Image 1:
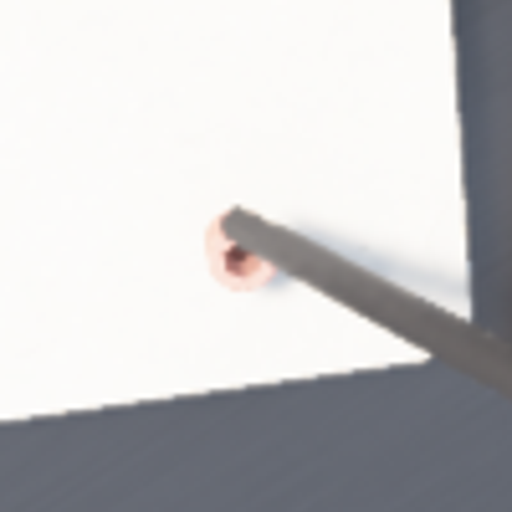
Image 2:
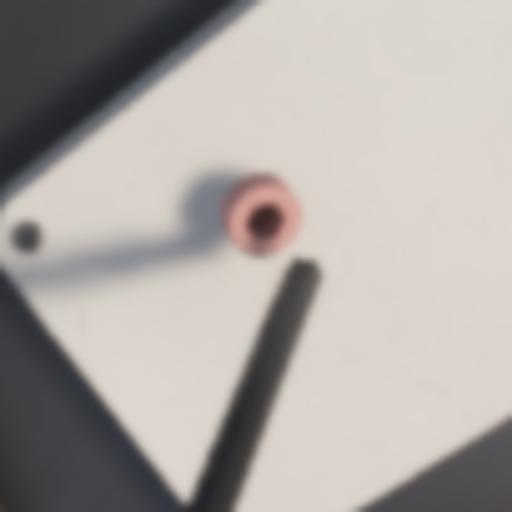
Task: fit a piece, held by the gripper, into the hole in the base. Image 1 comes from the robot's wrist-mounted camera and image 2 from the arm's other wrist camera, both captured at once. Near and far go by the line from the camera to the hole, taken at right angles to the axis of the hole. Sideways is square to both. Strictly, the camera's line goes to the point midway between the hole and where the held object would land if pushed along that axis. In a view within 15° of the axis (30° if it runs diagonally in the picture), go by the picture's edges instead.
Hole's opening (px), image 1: (243, 259)
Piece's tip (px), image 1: (235, 223)
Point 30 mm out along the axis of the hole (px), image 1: (261, 347)
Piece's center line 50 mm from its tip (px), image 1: (450, 339)
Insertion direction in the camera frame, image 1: [-0.19, -0.38, 0.90]
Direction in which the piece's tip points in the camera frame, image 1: [-0.57, -0.29, 0.76]
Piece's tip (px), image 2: (303, 272)
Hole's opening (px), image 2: (265, 222)
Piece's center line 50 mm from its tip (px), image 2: (214, 497)
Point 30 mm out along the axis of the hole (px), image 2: (304, 287)
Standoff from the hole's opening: 5.2 mm
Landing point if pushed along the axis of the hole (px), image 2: (297, 261)
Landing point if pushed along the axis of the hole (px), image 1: (233, 210)
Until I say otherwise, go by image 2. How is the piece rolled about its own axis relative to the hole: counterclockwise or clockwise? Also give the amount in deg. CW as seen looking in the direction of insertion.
Hard to tell from this view: probably between 13.0 degrees clockwise and 18.0 degrees counterclockwise. I'd look again from closer, or from another side.
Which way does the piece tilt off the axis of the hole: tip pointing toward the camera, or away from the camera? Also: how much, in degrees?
Toward, 1.3 degrees
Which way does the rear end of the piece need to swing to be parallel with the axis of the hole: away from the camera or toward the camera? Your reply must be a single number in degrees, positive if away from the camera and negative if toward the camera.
-1.3
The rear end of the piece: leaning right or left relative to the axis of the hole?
Left
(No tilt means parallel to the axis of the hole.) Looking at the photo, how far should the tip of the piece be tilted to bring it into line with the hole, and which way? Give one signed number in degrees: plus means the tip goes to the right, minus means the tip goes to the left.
-24.0°
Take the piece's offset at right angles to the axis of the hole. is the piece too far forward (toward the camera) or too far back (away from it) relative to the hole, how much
too far back, 7.2 mm
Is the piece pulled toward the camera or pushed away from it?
pushed
